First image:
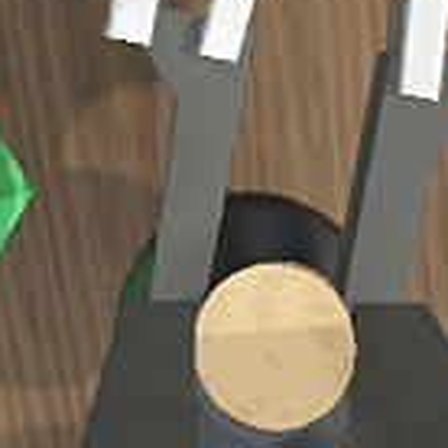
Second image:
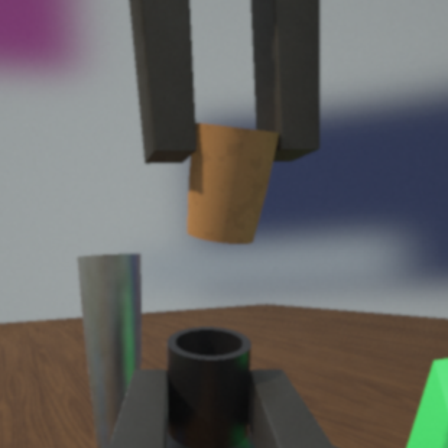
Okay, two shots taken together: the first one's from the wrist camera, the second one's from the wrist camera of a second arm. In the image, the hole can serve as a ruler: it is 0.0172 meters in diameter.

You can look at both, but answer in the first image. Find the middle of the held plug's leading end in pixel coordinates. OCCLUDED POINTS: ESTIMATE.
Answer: (284, 319)

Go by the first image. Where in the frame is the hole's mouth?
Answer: (264, 371)

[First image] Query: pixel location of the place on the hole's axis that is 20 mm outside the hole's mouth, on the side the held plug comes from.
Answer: (272, 397)

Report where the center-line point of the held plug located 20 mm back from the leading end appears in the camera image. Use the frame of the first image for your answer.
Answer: (275, 342)

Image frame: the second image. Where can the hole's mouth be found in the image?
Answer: (209, 342)

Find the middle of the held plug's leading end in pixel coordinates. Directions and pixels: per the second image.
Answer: (220, 236)

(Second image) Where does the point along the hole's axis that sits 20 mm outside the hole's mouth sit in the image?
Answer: (210, 266)

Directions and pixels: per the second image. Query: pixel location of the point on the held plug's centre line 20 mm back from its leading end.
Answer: (233, 144)

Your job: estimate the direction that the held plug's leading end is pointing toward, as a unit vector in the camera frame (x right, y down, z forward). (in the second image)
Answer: [-0.12, 0.97, 0.23]

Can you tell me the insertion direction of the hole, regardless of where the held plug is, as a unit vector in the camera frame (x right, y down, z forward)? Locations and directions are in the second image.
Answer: [0.00, 0.97, 0.25]

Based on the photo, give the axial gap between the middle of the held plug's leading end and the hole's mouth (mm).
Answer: 29.9 mm

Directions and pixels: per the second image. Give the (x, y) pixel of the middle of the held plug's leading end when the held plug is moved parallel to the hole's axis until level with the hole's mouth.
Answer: (217, 361)

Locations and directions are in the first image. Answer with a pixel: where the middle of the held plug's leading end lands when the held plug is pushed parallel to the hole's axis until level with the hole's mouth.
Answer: (270, 292)

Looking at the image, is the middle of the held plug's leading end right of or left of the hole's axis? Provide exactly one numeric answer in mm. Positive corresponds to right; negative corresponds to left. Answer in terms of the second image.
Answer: 2.1

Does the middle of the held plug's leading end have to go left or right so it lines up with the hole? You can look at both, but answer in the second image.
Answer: Left

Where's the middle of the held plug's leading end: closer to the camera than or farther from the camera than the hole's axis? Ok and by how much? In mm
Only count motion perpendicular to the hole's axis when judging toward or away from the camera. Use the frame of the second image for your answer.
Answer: Closer, 11.8 mm

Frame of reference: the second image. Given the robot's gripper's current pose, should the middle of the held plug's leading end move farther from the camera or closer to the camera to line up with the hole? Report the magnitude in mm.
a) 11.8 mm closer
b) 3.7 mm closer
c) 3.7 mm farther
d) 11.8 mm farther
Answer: d

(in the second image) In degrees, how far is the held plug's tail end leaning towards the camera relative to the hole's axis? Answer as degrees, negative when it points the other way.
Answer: -1

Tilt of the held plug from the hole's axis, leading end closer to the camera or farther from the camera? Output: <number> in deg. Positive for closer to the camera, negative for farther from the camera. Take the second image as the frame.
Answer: 1

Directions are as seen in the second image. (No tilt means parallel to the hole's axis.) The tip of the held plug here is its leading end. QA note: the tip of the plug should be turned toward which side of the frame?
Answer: Right

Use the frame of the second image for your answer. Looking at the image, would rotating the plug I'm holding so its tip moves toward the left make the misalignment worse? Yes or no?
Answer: Yes

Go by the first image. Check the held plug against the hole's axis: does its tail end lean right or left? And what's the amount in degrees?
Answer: Left, 7°

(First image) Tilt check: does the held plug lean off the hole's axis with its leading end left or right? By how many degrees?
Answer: Right, 7°
